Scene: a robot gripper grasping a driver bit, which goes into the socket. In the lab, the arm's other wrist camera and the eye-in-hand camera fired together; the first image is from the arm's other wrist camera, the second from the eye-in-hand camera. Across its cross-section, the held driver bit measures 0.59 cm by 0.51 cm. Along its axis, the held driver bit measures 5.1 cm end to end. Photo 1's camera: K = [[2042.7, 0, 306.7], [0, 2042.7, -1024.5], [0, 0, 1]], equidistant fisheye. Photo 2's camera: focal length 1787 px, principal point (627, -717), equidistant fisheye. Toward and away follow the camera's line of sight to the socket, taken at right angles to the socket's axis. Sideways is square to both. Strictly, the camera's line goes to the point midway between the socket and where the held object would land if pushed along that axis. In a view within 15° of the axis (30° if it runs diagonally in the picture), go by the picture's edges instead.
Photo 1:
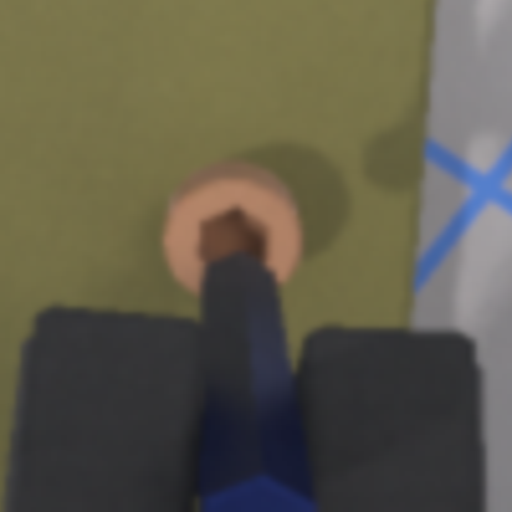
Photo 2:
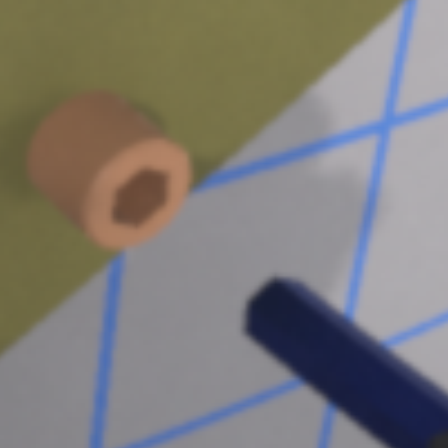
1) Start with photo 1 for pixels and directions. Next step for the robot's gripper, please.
It's lined up and straight, so push it straight in.
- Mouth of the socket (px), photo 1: (233, 242)
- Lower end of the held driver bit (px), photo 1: (237, 286)
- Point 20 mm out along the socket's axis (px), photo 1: (238, 304)
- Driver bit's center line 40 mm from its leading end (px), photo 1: (252, 460)
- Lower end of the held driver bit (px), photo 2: (268, 303)
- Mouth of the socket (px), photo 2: (140, 197)
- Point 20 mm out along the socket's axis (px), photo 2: (310, 339)
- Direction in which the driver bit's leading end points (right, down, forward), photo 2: [-0.76, -0.20, 0.62]
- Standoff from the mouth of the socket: 15 mm
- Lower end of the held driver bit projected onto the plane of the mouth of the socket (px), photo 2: (141, 196)
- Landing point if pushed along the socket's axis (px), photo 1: (233, 241)
